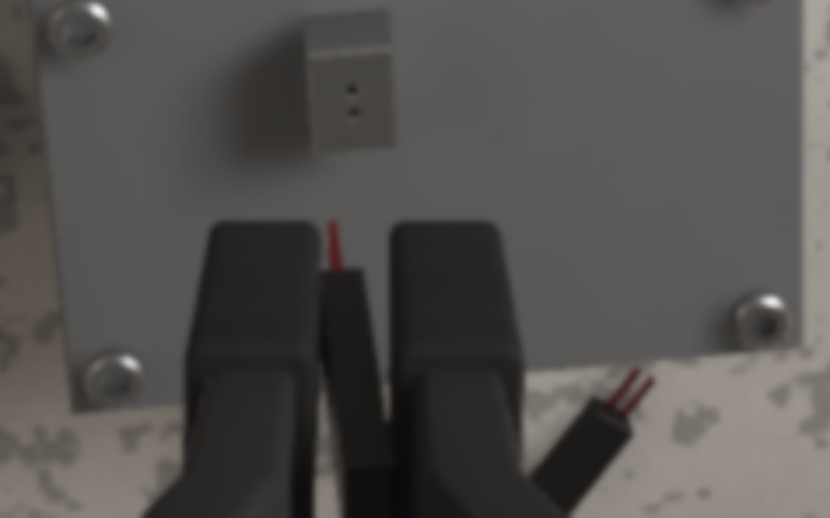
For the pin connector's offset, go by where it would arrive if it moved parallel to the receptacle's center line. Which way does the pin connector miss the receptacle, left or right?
left

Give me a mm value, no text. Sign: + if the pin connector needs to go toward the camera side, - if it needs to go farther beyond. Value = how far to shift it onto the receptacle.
-2.3

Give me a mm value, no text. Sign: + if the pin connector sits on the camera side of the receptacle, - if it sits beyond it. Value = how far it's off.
2.3

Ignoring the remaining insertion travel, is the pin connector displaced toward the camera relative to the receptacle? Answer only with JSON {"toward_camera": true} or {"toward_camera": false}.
{"toward_camera": true}

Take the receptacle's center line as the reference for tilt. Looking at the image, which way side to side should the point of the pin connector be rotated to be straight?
Right

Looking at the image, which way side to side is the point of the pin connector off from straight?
Left

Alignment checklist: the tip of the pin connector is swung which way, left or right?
left
